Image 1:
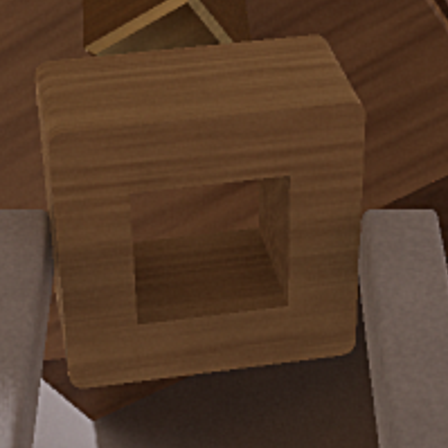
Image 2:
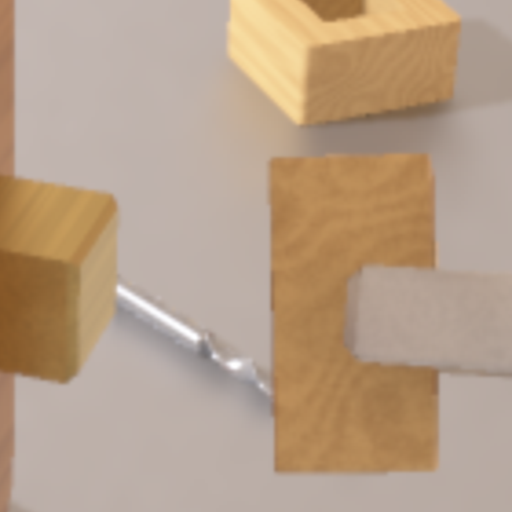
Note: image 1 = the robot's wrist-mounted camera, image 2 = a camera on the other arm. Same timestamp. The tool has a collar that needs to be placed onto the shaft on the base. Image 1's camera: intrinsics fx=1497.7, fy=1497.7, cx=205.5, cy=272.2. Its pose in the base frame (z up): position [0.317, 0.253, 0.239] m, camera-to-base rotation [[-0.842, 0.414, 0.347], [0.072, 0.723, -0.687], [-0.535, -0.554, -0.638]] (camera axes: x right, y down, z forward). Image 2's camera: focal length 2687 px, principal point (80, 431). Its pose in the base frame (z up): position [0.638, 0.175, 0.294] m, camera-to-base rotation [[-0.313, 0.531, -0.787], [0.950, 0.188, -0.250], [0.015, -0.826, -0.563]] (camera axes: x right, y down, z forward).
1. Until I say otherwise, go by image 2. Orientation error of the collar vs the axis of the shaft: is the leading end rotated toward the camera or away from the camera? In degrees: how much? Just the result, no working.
Toward, 6 degrees
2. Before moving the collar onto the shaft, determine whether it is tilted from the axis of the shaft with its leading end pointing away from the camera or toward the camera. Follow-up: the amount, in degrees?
Toward, 6 degrees
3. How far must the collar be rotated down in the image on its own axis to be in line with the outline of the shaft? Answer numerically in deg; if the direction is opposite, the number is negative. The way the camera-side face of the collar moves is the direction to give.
33
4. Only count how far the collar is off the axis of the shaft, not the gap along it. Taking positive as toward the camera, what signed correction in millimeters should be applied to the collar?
+0.7 mm
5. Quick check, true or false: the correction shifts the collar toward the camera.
True
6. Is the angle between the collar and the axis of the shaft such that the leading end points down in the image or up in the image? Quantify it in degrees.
Down, 12 degrees
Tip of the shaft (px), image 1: (171, 64)
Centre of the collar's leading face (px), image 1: (186, 174)
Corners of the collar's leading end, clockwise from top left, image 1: (33, 61), (327, 32), (321, 274), (56, 306)
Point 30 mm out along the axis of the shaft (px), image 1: (185, 220)
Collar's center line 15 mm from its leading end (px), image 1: (208, 240)
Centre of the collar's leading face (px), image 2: (283, 320)
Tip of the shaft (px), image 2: (98, 290)
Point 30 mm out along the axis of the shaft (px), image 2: (346, 335)
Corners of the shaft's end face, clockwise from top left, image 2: (118, 207), (115, 312), (78, 373), (80, 266)
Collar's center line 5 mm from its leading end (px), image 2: (326, 319)
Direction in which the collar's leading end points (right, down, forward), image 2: [-0.99, 0.02, 0.15]
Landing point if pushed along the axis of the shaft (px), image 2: (100, 286)
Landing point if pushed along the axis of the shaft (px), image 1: (176, 61)
